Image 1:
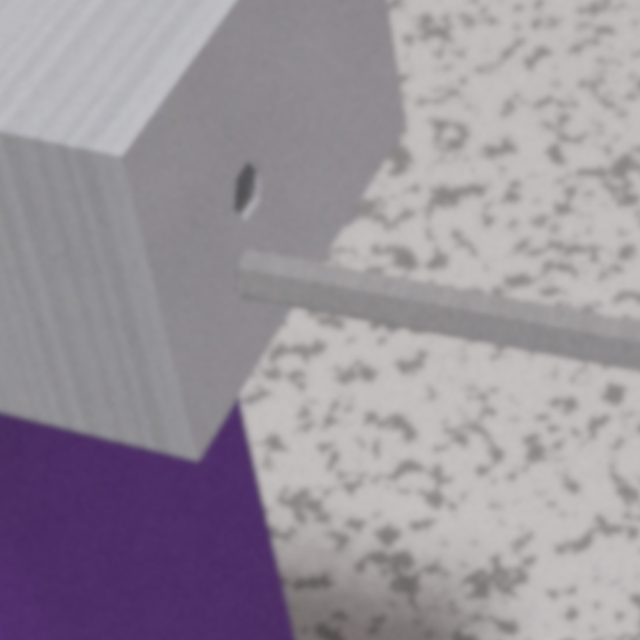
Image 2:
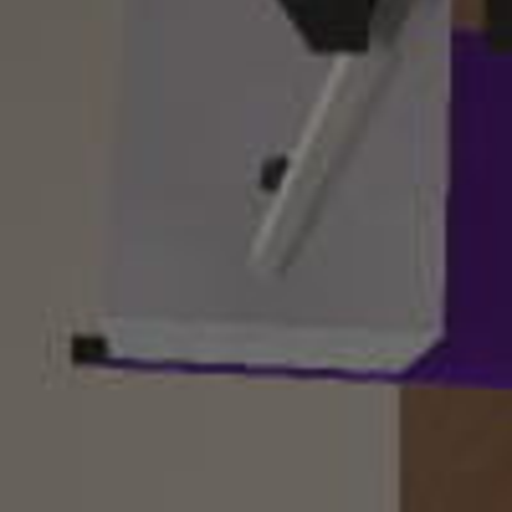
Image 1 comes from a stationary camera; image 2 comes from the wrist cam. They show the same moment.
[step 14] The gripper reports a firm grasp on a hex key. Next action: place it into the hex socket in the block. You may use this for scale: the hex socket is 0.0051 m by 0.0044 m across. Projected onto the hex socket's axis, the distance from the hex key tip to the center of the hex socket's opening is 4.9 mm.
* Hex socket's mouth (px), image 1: (248, 188)
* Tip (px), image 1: (241, 273)
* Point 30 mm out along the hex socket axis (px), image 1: (556, 253)
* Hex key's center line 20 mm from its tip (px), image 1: (462, 314)
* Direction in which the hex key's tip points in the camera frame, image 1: [-0.97, -0.16, 0.20]
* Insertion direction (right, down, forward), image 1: [-0.93, -0.17, 0.33]
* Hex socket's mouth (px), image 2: (281, 174)
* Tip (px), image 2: (270, 261)
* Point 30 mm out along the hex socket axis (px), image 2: (310, 82)
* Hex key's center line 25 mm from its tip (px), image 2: (314, 172)
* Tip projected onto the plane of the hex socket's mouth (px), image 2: (266, 271)
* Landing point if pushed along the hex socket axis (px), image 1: (191, 262)
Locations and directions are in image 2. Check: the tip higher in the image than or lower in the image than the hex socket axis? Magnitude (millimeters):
Lower, 11.0 mm
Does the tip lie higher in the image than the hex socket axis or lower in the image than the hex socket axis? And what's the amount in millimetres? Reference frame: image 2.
Lower, 11.0 mm
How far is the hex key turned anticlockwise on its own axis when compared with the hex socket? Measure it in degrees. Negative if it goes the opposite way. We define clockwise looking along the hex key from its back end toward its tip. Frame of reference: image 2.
2
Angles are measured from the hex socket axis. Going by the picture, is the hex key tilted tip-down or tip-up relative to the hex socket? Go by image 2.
tip-down
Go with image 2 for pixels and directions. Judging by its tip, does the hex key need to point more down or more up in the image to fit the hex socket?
up
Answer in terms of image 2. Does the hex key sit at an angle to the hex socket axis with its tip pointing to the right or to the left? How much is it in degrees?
Left, 4°
